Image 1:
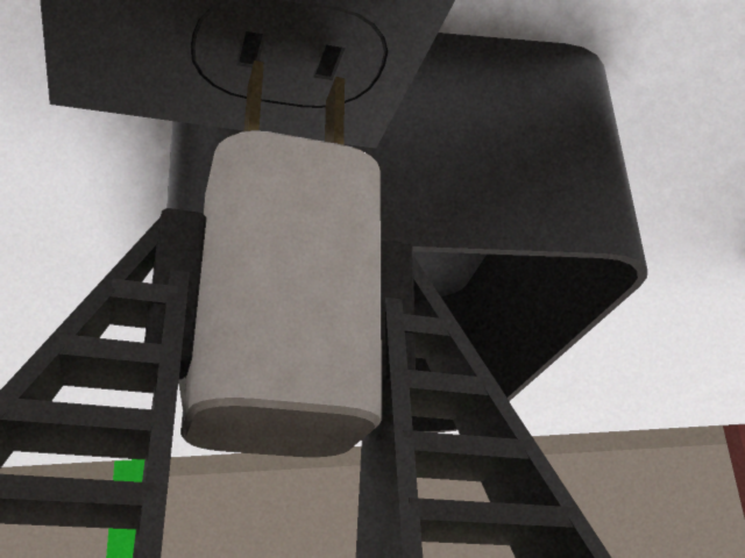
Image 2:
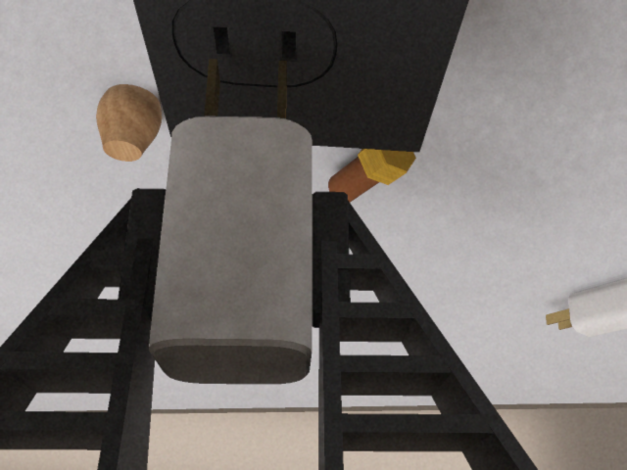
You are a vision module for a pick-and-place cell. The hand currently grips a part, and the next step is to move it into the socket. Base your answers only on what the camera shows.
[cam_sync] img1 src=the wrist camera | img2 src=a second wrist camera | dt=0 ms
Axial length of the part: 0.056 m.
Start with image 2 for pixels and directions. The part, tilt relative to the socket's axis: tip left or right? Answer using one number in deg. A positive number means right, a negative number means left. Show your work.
Tip at (248, 69)
50 mm back along its center line: (235, 325)
If it were straight, that would be at (219, 324)
The difference has a component of 16.4 px right
At about 6.5 px/mm, that's 16.4 / 6.5 = 2.5 mm
Its rear end leans asin(2.5 / 50) = 3° that way, so its tip points left
So: -3

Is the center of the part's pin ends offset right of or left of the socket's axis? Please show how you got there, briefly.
Tip at (248, 69), socket at (255, 44)
Gap along the axis ≈ 5.3 mm
Pushed straight in, it lands at (251, 47)
Its miss has a component of 3.3 px left
Scale that way ≈ 5.3 px/mm
Offset = 3.3 / 5.3 = 0.6 mm
So: Left

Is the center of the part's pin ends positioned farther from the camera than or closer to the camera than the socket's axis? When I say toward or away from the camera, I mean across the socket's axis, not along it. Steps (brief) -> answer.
Image 2: tip at (248, 69), socket at (255, 44)
Image 1: tip at (296, 80), socket at (290, 56)
Let g be the gap along the axis, d the offset away from image 2's camera, and s the offset to the right in image 2
s ≈ -0.6 mm
In image 2 it looks 4.6 mm out along the axis: 0.75 g + 0.66 d = 4.6
In image 1 it looks 3.6 mm out along the axis: 0.76 g - 0.61 d - 0.21 s = 3.6
Solving: g = 5.3 mm, d = 0.9 mm
So: Farther
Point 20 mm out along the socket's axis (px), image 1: (290, 161)
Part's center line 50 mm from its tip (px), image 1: (280, 385)
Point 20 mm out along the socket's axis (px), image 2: (245, 132)
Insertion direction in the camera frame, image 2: [0.05, -0.90, 0.44]
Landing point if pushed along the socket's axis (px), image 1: (295, 53)
